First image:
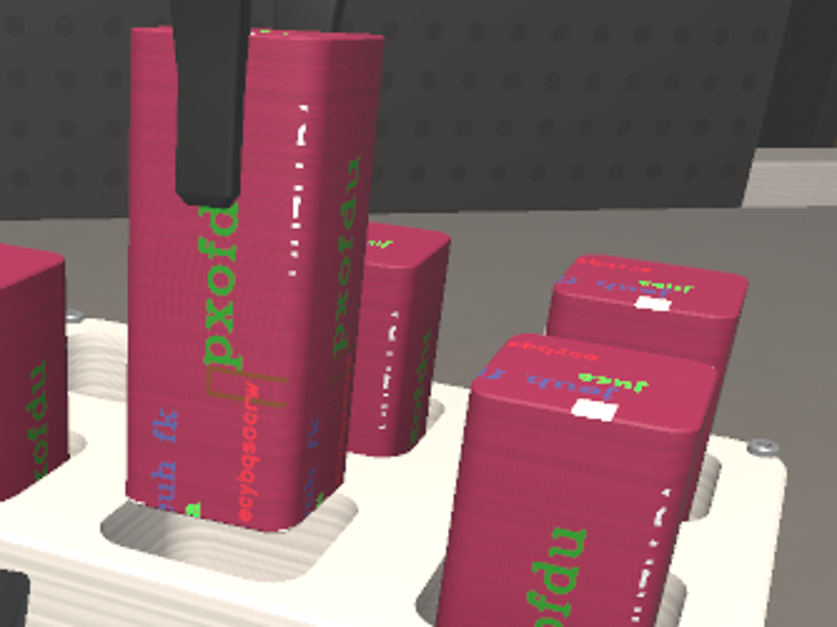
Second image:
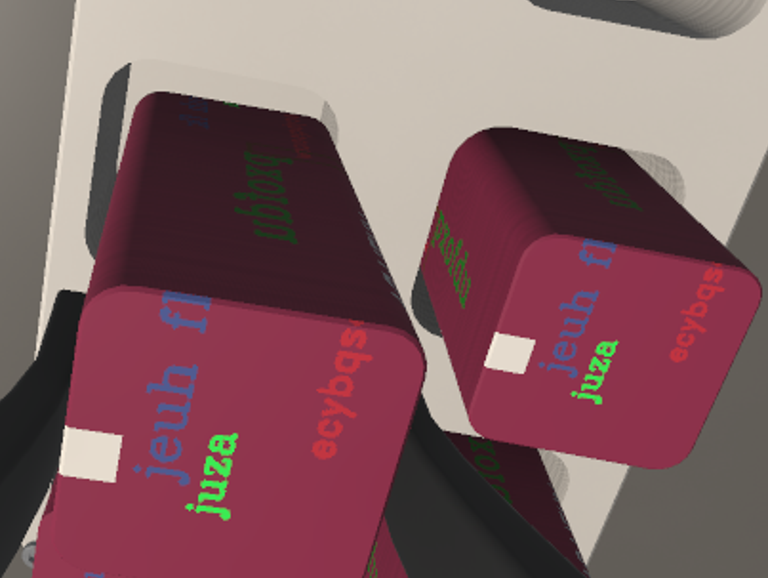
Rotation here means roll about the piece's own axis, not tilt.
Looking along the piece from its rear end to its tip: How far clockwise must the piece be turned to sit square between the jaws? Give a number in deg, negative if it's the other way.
0.0
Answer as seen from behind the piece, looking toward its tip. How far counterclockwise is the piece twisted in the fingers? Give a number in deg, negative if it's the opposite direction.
0.0
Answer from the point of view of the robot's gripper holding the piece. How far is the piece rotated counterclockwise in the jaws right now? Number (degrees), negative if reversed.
0.0
